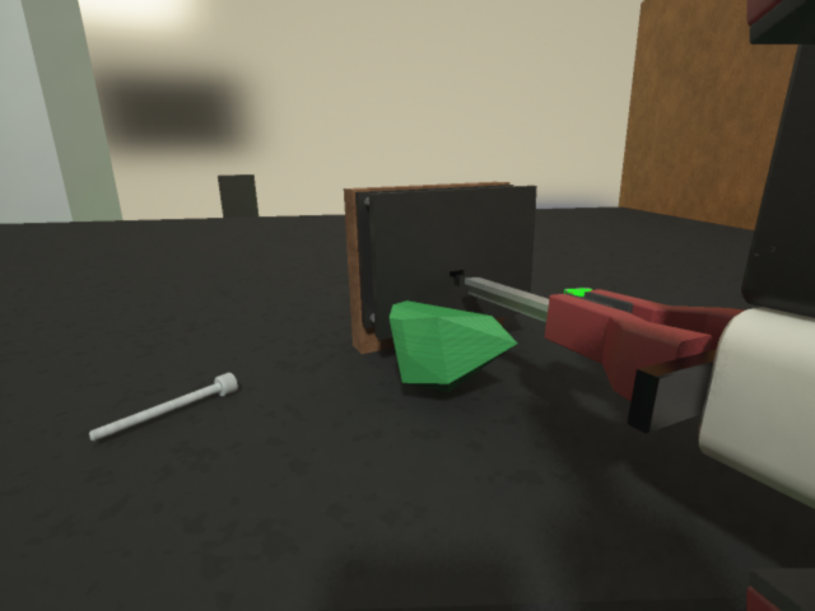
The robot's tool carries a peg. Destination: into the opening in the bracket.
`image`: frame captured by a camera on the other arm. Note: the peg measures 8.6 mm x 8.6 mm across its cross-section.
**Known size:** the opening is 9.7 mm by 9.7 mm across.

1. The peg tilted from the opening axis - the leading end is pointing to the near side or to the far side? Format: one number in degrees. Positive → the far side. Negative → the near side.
-4

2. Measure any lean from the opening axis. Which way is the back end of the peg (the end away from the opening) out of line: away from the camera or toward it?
Away from the camera
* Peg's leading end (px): x=471, y=285
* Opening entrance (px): x=456, y=278
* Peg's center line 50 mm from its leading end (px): x=538, y=308
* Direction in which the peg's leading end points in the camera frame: [-0.47, -0.25, 0.85]
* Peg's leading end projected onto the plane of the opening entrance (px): x=459, y=280
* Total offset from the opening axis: 2.0 mm
